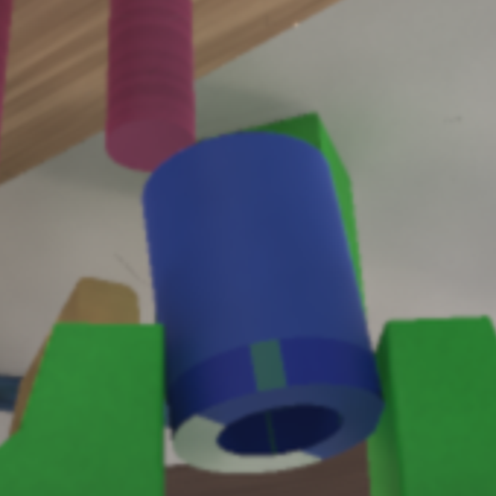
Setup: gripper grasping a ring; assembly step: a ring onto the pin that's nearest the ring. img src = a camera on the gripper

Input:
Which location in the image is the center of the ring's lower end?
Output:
(236, 187)
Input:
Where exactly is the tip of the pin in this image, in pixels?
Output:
(150, 146)
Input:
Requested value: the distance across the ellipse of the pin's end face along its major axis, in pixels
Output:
91
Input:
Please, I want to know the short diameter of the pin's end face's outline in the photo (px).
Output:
52
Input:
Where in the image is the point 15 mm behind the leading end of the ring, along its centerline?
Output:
(266, 356)
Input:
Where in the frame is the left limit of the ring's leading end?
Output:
(141, 198)
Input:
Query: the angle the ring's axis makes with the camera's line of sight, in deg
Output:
56
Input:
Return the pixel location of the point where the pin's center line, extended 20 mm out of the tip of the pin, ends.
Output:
(151, 359)
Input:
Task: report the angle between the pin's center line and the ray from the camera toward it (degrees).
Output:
55
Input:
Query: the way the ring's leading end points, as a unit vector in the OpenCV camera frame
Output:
[-0.11, -0.70, 0.70]
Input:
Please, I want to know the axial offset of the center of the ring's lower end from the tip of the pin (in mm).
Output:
7.3
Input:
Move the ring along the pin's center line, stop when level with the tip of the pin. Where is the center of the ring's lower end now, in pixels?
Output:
(232, 113)
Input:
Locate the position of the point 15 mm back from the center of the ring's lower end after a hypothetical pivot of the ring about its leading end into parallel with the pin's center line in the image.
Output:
(245, 360)
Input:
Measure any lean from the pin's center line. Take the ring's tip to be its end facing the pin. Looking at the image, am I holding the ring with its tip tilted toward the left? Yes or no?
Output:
Yes
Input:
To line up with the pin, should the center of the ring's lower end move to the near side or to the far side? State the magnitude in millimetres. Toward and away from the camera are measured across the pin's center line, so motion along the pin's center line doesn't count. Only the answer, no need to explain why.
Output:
4.3 mm to the far side
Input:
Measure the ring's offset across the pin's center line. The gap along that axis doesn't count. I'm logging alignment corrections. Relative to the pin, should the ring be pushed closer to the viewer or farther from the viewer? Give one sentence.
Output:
It should be pushed farther from the viewer.
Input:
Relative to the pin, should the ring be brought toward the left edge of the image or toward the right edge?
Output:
It should be brought toward the left edge.
